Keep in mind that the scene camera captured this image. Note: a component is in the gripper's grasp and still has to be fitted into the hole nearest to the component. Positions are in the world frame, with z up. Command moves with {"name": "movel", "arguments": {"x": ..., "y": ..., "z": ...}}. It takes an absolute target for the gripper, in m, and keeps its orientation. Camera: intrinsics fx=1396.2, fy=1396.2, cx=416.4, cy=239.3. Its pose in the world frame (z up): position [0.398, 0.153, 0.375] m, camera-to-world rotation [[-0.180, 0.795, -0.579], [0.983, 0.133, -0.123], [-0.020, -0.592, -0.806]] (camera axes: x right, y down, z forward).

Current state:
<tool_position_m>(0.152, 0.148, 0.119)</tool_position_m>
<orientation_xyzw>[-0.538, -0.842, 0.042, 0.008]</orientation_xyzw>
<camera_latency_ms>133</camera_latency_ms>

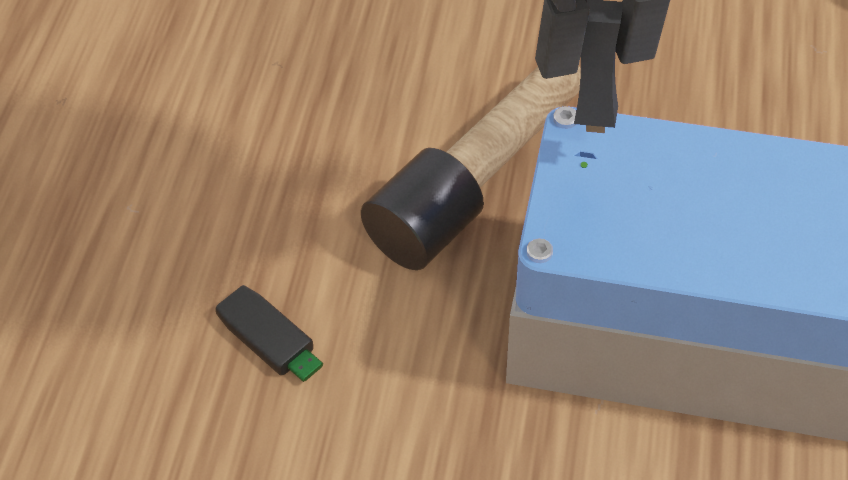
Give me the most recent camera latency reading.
133 ms
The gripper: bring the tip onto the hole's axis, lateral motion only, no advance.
{"name": "movel", "arguments": {"x": 0.151, "y": 0.146, "z": 0.119}}
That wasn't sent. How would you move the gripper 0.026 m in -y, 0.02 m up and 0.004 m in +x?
{"name": "movel", "arguments": {"x": 0.156, "y": 0.122, "z": 0.139}}
